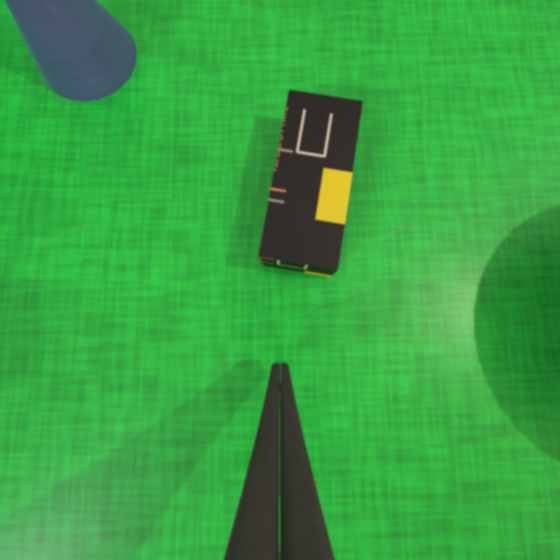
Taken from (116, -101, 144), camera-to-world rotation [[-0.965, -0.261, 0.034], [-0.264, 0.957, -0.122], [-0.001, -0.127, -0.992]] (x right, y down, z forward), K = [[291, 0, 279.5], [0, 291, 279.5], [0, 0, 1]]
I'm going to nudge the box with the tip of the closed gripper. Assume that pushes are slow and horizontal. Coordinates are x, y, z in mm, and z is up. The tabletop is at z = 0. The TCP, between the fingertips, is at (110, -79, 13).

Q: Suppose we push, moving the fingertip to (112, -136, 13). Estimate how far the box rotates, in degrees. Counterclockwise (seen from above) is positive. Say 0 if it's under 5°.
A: 0
